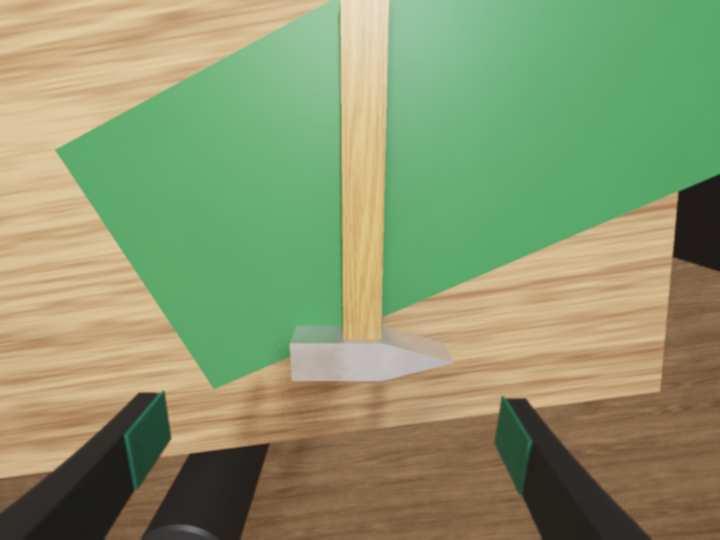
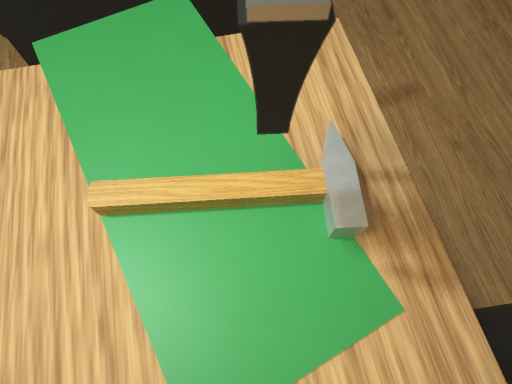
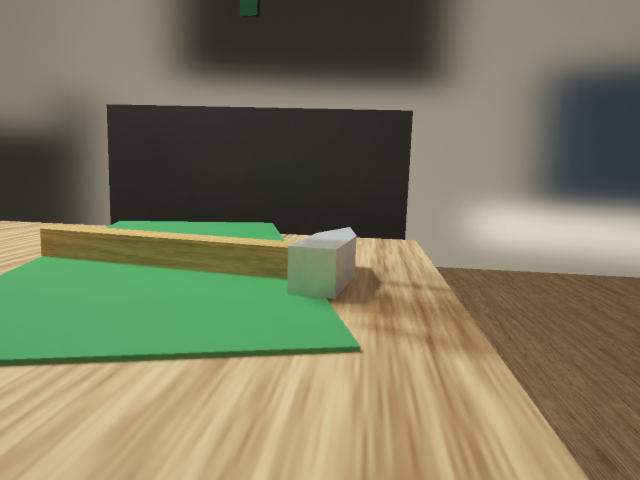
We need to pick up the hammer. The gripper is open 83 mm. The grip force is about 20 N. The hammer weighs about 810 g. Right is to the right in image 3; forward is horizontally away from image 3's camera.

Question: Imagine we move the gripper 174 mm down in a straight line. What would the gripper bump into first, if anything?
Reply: Nothing
